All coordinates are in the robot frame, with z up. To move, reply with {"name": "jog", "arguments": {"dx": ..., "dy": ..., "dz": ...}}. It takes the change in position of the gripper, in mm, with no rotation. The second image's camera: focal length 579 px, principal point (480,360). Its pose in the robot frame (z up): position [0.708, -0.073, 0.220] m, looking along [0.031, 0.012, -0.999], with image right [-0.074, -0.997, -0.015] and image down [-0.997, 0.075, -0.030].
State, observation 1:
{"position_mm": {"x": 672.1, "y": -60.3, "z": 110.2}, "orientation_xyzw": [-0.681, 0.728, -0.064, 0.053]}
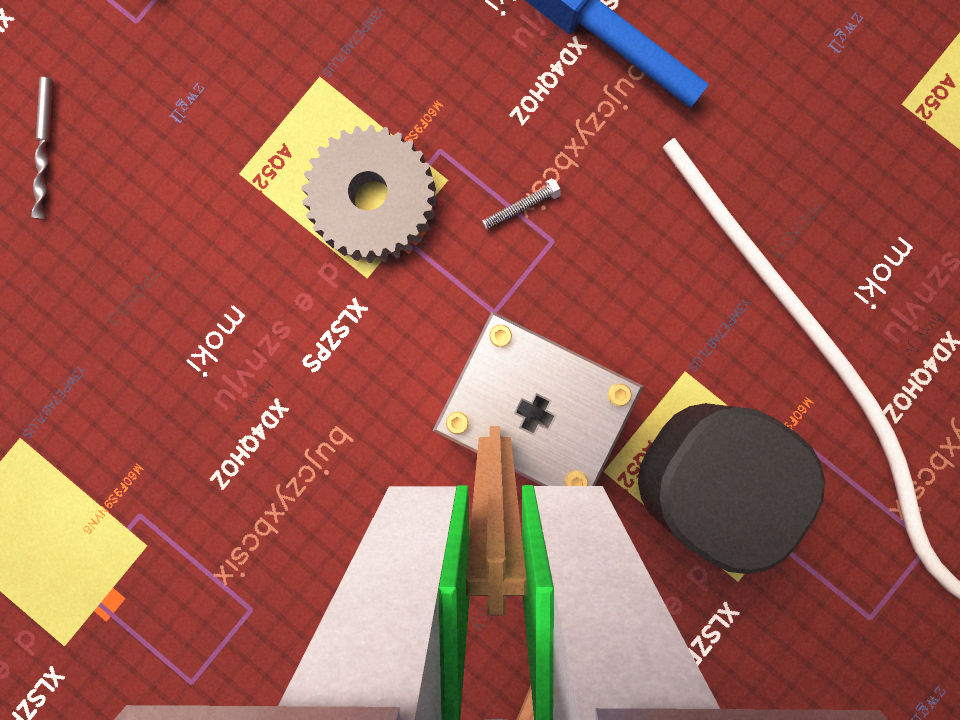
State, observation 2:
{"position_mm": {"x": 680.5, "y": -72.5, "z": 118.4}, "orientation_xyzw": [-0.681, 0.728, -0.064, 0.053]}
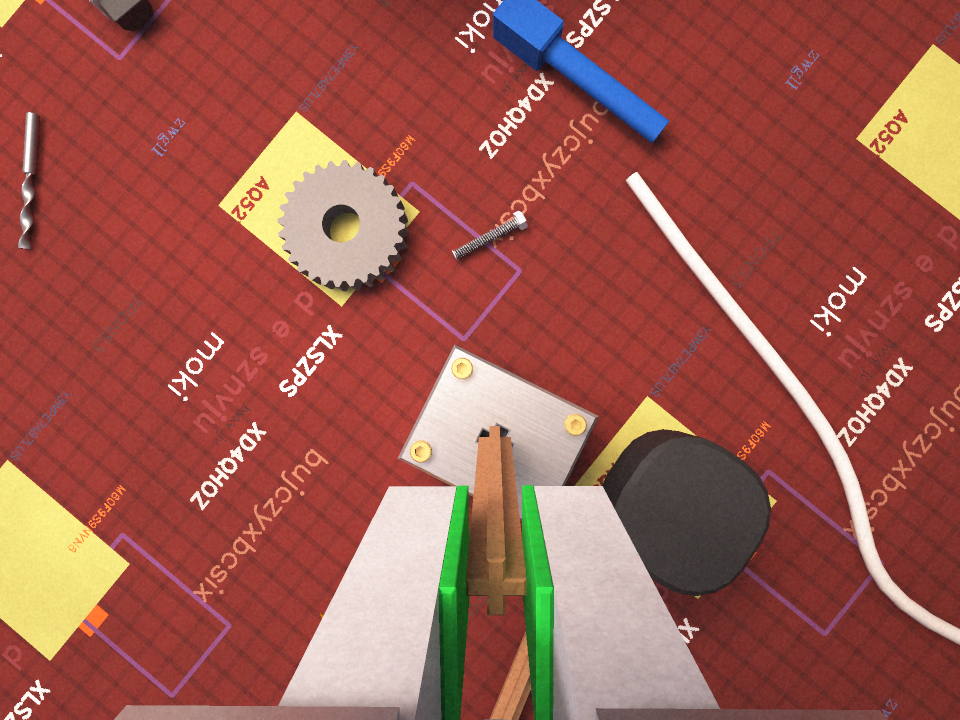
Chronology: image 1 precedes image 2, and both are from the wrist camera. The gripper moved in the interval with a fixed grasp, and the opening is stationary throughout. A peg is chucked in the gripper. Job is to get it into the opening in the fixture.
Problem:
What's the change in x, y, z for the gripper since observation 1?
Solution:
{"x": 8.4, "y": -12.2, "z": 8.2}

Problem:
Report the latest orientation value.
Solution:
[-0.681, 0.728, -0.064, 0.053]

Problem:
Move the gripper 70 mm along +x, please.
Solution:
{"name": "jog", "arguments": {"dx": 70.0, "dy": 0.0, "dz": 0.0}}

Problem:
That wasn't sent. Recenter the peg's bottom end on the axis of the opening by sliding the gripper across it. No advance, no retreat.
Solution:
{"name": "jog", "arguments": {"dx": -1.7, "dy": -0.1, "dz": 0.0}}
